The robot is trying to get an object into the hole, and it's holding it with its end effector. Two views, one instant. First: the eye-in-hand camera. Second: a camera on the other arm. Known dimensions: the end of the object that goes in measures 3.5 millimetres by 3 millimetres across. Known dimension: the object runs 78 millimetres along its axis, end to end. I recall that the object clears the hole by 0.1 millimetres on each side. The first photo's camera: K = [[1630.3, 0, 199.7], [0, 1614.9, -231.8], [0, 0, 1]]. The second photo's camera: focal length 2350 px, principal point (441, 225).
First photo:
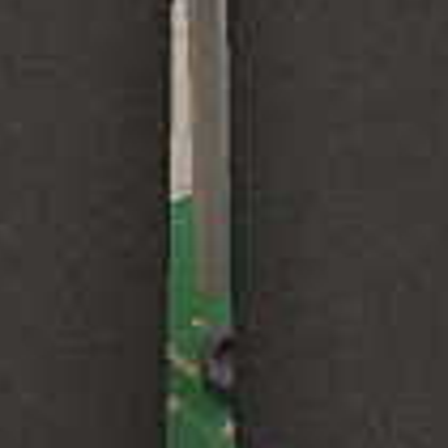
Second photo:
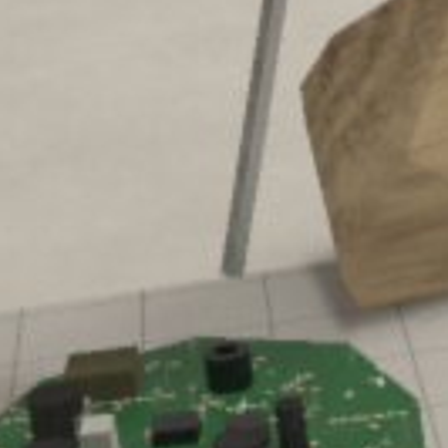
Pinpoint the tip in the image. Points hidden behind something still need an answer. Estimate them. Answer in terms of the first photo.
(215, 286)

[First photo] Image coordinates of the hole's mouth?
(232, 353)

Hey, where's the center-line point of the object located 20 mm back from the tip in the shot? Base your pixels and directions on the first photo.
(211, 126)

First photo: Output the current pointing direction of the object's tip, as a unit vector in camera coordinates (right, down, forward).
[0.02, 0.85, 0.53]

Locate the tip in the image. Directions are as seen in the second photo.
(231, 274)

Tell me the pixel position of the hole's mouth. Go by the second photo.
(225, 350)

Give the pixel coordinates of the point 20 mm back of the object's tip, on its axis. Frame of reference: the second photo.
(253, 135)

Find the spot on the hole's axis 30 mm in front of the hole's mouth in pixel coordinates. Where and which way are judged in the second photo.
(192, 141)

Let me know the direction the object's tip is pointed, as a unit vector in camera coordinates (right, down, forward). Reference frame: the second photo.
[-0.17, 0.92, 0.34]

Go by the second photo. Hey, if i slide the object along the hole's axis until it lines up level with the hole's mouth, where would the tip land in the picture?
(242, 344)

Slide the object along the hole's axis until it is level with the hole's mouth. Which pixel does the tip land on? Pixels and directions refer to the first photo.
(215, 331)

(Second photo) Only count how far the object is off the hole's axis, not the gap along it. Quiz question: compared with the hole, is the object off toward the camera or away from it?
Away from it

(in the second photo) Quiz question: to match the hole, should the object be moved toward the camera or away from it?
Toward it

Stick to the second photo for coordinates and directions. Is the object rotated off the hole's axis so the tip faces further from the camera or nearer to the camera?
further

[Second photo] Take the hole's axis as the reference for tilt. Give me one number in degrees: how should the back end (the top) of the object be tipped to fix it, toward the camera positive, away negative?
-2°

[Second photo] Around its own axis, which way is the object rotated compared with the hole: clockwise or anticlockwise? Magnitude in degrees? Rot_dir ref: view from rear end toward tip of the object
Can't tell exactly from this view: probably between 20° clockwise and 8° anticlockwise. I'd look again from closer, or from another side.

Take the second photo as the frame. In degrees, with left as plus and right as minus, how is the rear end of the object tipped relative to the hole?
-16°

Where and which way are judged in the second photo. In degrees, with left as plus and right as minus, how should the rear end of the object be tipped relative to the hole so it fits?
+16°
